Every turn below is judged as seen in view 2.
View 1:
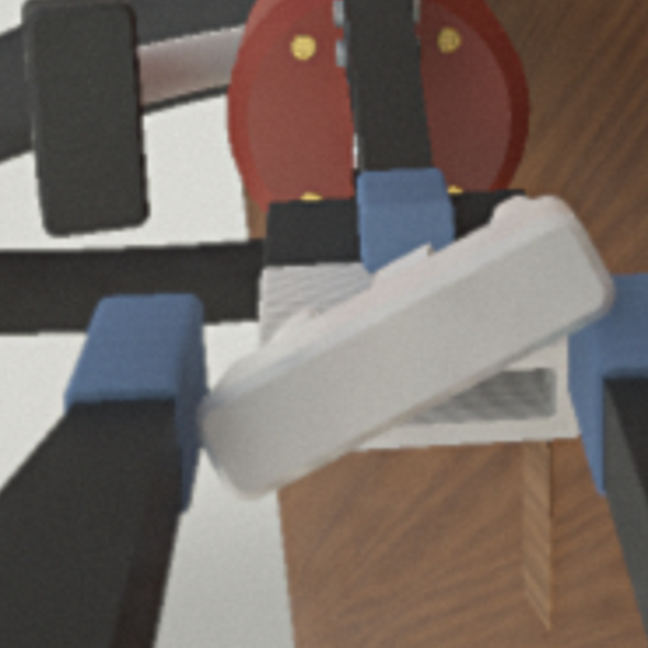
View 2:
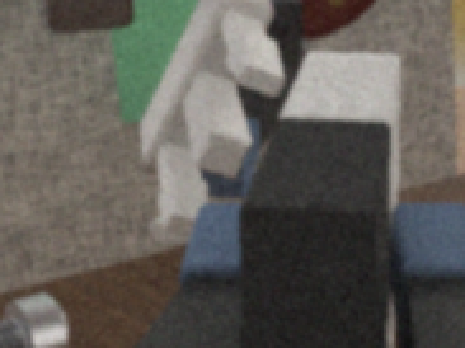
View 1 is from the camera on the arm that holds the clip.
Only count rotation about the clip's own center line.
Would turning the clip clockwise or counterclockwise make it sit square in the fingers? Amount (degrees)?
counterclockwise, 26.0°
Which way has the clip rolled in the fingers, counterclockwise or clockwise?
clockwise
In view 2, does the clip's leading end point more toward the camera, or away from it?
toward
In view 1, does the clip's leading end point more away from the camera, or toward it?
away
